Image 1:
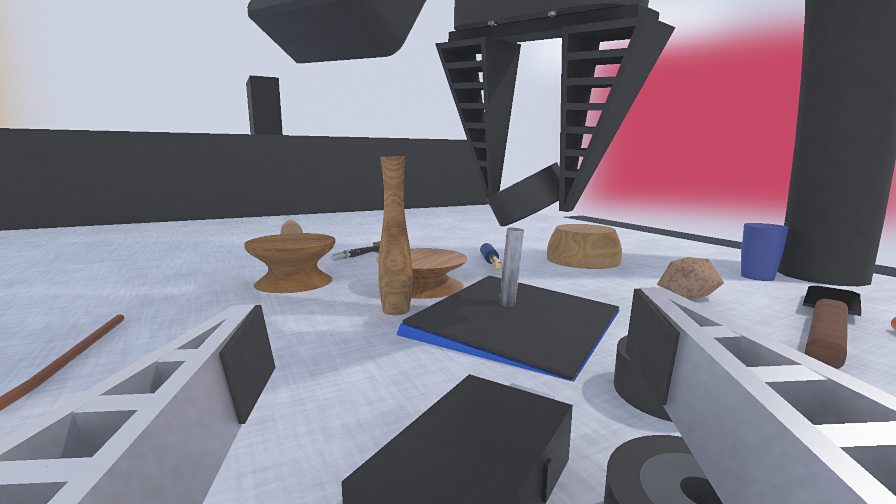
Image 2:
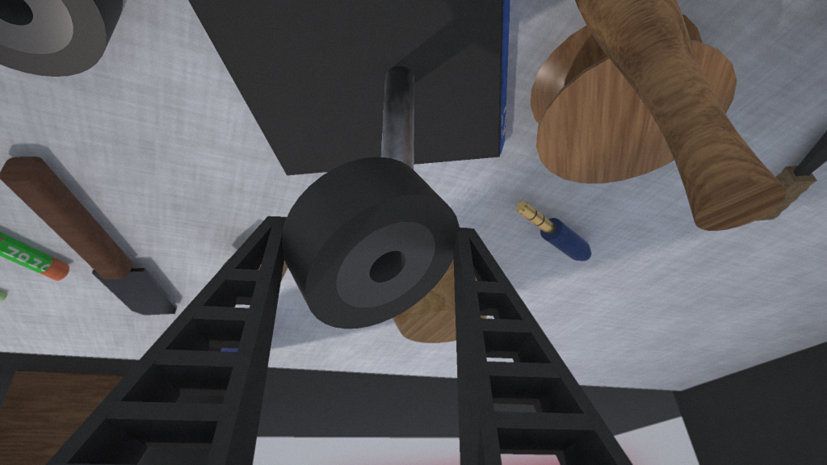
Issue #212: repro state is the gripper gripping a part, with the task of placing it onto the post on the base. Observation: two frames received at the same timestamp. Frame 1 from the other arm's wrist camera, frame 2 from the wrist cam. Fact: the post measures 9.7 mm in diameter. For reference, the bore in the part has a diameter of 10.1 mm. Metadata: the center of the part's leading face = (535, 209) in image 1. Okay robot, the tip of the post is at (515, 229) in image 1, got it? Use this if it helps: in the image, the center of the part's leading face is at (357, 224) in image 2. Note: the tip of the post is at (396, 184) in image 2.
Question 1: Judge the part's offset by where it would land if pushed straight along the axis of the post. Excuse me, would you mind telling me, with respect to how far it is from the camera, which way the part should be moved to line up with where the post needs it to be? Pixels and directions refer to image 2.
Nearer the camera

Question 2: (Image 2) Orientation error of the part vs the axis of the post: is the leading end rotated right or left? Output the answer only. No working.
Left

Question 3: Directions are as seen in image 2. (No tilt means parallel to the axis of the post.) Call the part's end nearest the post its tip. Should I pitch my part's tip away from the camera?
No.

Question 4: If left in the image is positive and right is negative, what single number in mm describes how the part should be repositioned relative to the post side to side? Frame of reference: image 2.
-10 mm
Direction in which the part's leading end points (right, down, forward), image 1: [0.46, 0.88, 0.08]
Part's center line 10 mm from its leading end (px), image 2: (373, 247)
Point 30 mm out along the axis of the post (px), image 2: (394, 279)
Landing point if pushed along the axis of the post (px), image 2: (360, 187)
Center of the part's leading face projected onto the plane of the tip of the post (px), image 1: (532, 232)
